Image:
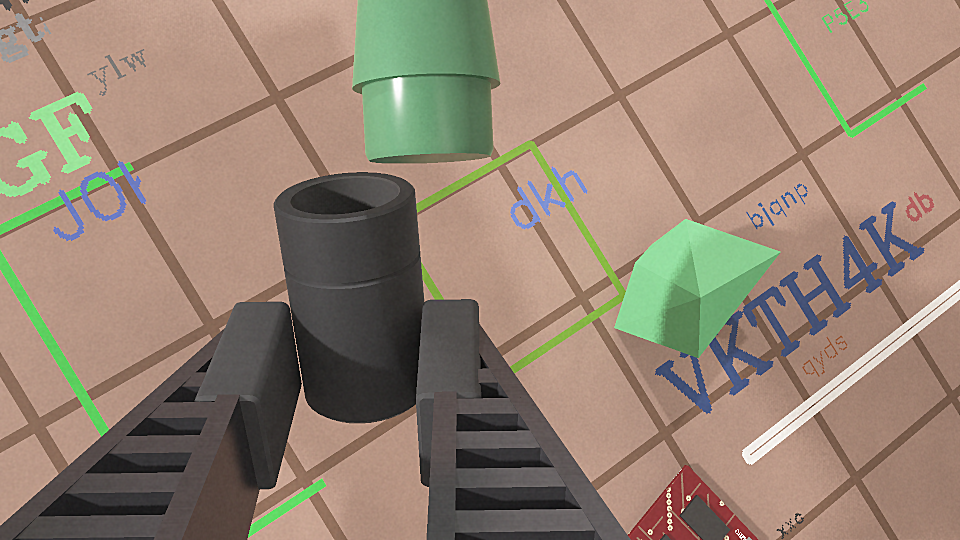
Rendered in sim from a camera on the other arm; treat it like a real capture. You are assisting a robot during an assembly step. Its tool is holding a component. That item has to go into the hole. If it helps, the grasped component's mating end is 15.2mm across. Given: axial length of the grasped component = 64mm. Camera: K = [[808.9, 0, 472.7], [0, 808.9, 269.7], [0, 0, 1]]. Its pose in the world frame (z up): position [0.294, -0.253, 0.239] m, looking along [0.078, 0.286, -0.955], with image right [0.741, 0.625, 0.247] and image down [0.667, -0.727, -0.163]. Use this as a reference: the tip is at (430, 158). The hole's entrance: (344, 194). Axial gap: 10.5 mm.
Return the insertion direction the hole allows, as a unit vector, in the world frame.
[0.67, -0.50, -0.54]

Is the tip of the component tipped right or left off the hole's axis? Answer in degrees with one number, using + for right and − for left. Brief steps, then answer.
Tip at (430, 158)
10 mm back along its center line: (426, 73)
If it were straight, that would be at (423, 74)
The difference has a component of 4.4 px right
At about 8.64 px/mm, that's 4.4 / 8.64 = 0.5 mm
Its back end leans asin(0.5 / 10) = 3° that way, so its tip points left
Answer: -3

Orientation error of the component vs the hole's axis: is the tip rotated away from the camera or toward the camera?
Toward

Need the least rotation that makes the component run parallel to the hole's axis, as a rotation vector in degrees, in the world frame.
[15, 14, 6]

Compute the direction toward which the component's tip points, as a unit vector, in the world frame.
[0.70, -0.68, -0.21]

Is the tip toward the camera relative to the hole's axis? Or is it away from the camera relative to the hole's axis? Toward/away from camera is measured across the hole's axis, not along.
Toward

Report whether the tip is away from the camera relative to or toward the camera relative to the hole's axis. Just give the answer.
Toward
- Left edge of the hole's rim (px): (290, 198)
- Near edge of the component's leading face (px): (434, 153)
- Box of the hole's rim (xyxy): [290, 176, 397, 213]
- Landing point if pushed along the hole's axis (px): (436, 240)
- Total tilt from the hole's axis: 22 degrees
